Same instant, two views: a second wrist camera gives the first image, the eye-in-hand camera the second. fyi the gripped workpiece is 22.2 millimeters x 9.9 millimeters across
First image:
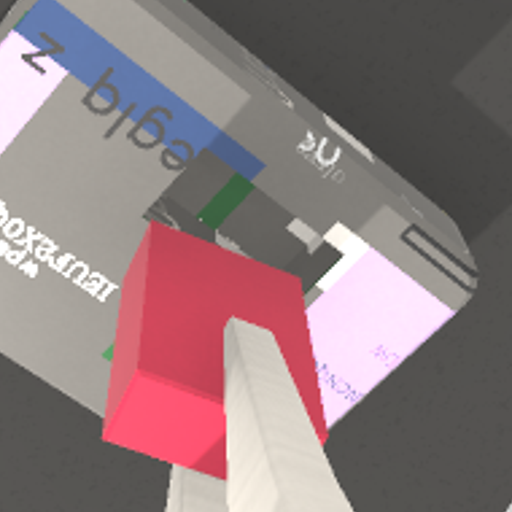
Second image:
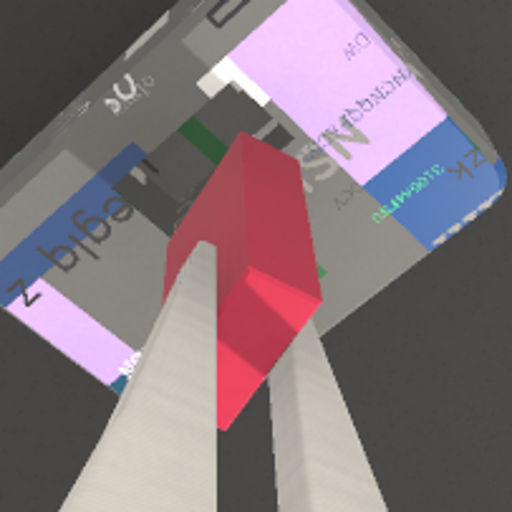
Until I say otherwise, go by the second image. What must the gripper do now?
Twist the gripped workpiece 16 degrees clockwise, as seen from its tail end. Move the gripped workpiece 4 mm left and 5 mm towards the camera. Then slide it straight in.

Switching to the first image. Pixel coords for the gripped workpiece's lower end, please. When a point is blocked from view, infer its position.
(212, 276)

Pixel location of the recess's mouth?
(244, 235)

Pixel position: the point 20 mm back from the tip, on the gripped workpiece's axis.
(213, 360)

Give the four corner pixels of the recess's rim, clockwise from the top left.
(204, 146), (345, 254), (281, 317), (141, 216)

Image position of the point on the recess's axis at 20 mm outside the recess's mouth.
(251, 312)

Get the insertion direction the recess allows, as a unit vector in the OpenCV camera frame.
[-0.04, -0.42, 0.91]

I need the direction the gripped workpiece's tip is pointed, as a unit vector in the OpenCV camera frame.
[-0.04, -0.42, 0.91]

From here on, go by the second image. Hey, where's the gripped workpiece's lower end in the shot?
(231, 201)

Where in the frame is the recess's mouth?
(202, 163)

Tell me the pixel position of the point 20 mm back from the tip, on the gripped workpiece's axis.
(234, 279)

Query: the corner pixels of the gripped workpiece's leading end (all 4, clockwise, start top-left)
(242, 132), (294, 160), (222, 264), (171, 240)

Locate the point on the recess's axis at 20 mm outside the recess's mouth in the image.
(200, 236)

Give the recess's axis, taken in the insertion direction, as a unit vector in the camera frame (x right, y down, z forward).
[-0.04, -0.42, 0.91]

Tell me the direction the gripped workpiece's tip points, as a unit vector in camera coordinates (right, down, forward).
[-0.04, -0.42, 0.91]

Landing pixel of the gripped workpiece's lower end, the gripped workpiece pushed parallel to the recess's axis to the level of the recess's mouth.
(231, 192)

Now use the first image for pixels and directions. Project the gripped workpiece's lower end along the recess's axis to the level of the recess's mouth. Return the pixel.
(211, 267)

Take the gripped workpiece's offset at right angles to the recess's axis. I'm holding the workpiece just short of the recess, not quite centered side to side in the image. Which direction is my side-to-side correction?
Rightward.

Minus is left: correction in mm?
5 mm
